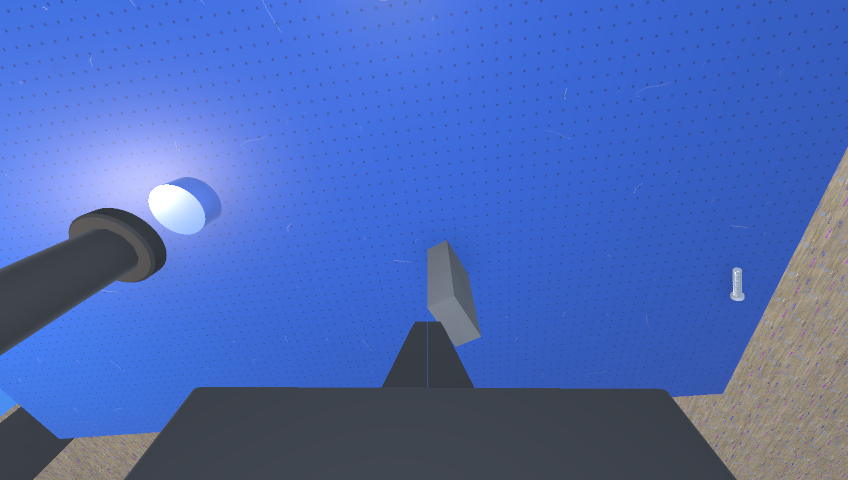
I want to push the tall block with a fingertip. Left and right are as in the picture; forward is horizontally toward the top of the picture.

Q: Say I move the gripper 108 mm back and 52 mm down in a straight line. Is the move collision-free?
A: Yes
